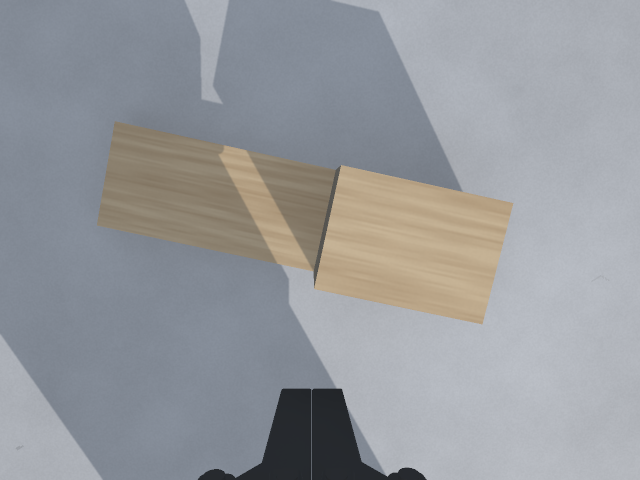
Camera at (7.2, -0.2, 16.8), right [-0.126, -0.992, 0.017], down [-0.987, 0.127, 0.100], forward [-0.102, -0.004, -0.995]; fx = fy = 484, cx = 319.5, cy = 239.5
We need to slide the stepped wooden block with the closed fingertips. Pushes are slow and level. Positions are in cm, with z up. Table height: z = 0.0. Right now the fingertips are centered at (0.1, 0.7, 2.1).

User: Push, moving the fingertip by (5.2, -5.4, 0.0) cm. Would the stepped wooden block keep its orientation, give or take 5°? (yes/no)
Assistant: no
